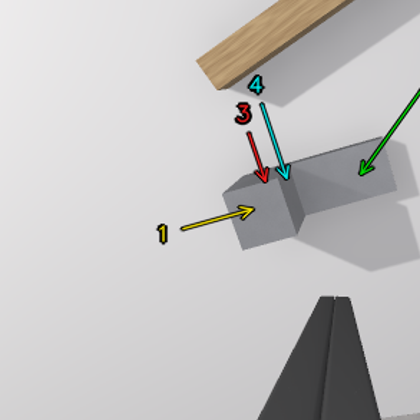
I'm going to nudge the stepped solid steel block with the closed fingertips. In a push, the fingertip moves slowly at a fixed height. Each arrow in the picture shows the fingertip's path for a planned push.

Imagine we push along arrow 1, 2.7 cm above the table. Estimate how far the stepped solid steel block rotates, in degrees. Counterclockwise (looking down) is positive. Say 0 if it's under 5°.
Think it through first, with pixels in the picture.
The push goes from (182, 228) to (252, 209).
In the picture, it goes mostly right.
The center of mass is at (289, 195). Projected to the push's height, it's at (287, 199).
The push's line passes through the center of mass.
Pushing right, through the center of mass, slides it with almost no turn.
Answer: 0
